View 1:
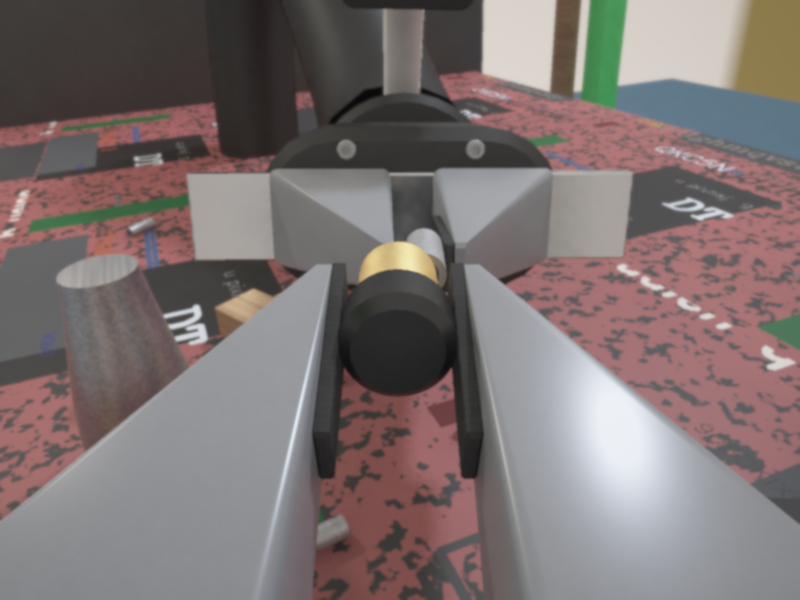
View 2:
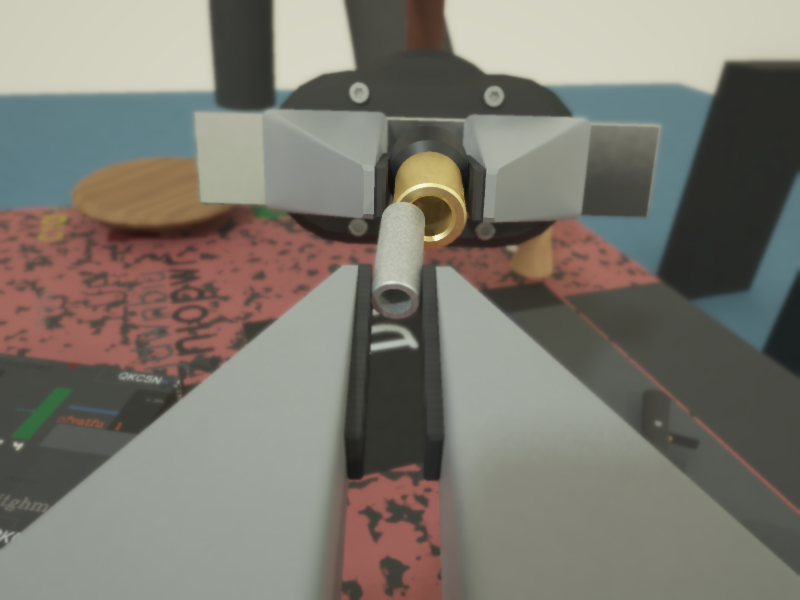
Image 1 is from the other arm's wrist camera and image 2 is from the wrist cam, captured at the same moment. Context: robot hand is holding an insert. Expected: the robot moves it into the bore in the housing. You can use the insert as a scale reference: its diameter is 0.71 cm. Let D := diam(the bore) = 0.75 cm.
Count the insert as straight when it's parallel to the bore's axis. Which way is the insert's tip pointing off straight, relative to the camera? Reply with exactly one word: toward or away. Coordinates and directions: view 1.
toward
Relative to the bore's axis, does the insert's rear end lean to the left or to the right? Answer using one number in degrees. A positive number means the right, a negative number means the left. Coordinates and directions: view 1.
2
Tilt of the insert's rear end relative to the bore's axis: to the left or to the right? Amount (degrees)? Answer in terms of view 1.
right, 2°
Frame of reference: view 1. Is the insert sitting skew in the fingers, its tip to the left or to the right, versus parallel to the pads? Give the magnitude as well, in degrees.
left, 3°
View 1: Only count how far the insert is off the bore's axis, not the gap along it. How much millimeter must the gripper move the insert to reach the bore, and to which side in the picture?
4.2 mm to the left
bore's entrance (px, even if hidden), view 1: (397, 276)
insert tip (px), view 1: (424, 275)
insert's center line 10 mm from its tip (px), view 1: (424, 259)
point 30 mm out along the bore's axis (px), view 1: (397, 219)
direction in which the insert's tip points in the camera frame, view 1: [-0.03, 0.30, -0.95]
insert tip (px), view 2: (403, 220)
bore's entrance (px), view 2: (429, 218)
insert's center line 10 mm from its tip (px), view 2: (399, 258)
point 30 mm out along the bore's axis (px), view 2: (432, 332)
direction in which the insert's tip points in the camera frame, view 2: [0.07, -0.66, 0.75]
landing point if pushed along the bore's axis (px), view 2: (403, 217)
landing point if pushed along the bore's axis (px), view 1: (424, 277)
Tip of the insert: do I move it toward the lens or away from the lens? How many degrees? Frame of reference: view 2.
Away from the lens, 7°
